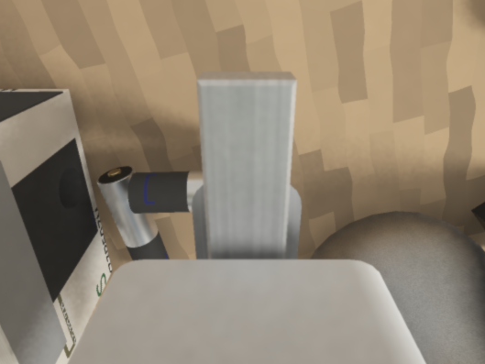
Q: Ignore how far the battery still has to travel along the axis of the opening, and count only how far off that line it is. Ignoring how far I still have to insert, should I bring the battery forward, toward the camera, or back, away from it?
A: I should bring it back.
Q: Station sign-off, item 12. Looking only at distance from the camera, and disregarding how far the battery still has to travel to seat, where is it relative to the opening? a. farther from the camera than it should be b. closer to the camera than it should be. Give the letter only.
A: b
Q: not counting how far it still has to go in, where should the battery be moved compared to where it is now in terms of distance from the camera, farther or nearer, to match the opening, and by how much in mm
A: farther, 2 mm
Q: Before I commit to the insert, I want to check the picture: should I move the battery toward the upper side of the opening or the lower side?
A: Move it toward the upper side in the picture.
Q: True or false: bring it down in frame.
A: False
